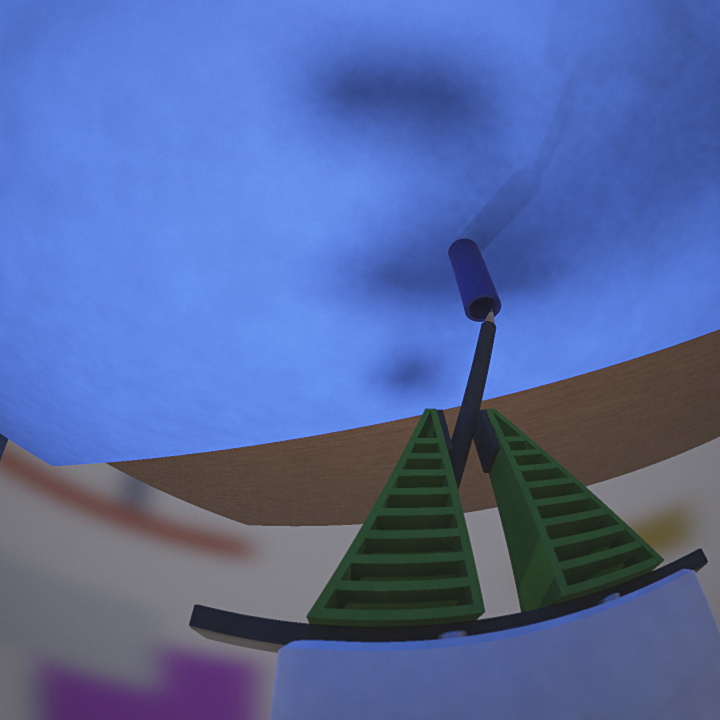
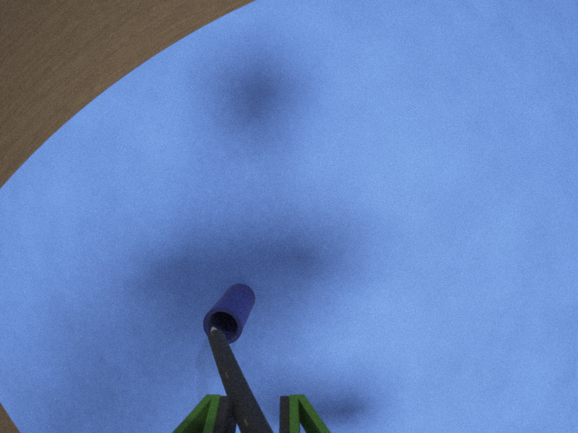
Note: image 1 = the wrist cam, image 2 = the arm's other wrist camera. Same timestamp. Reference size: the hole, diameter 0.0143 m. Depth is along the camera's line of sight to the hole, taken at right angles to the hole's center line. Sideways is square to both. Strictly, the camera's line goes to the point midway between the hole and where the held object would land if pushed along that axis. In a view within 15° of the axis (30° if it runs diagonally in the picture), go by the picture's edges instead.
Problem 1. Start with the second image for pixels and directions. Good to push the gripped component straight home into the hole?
No. Tilt the gripped component's tail end 21° left, pivoting on its leading end. Shift the gripped component 4.5 mm right. Then slide it straight in.
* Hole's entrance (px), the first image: [483, 308]
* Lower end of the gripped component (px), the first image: [492, 309]
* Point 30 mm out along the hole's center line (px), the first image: [498, 357]
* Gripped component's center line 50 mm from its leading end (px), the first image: [474, 390]
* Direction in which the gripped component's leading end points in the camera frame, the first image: [0.39, -0.71, 0.58]
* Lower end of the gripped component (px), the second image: [212, 326]
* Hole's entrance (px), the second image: [222, 326]
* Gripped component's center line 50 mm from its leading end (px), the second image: [233, 379]
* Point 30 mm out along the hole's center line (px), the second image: [204, 354]
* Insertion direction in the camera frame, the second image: [0.02, -0.01, 1.00]
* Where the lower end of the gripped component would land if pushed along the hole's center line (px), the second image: [212, 326]
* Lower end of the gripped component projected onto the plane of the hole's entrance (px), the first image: [491, 308]
